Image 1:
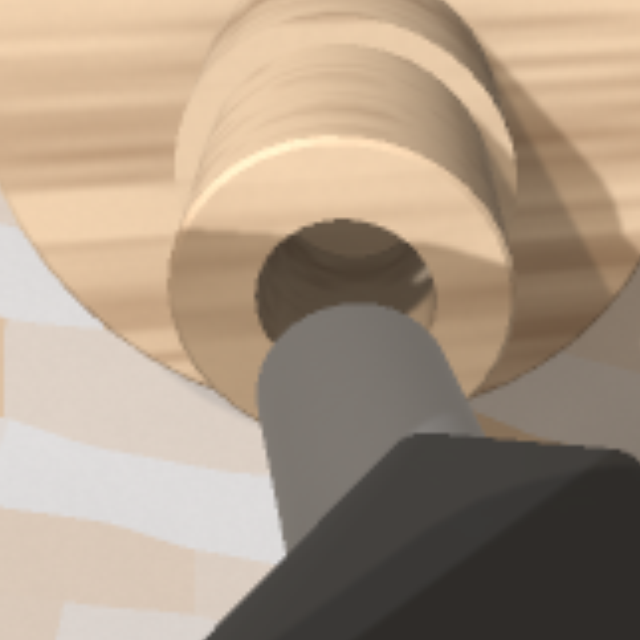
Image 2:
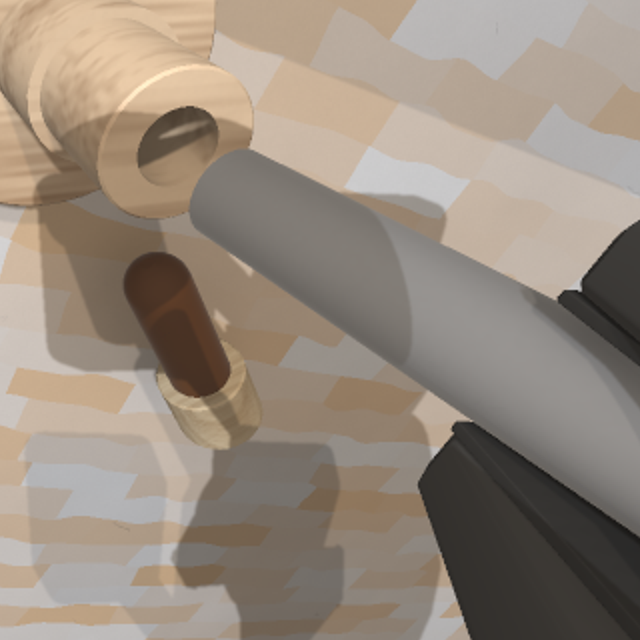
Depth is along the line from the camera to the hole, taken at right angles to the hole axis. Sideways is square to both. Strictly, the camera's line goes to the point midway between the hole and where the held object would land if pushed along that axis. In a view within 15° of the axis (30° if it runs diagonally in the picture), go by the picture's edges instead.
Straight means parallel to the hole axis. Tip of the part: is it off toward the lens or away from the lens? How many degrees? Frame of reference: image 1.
Away from the lens, 4°

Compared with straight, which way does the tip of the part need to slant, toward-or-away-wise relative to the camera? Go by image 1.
Toward the camera

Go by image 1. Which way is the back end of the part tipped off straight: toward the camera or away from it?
The back end is tipped toward the camera.

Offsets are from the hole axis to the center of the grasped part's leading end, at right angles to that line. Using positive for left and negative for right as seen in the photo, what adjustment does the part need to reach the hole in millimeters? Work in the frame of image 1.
+0.6 mm

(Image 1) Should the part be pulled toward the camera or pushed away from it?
pulled

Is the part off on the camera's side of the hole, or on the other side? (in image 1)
the other side

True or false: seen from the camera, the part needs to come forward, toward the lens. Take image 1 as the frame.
True

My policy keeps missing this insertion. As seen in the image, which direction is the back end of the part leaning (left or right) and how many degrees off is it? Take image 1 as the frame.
Right, 8 degrees

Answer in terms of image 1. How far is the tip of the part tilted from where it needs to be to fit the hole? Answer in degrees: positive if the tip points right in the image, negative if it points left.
-8°
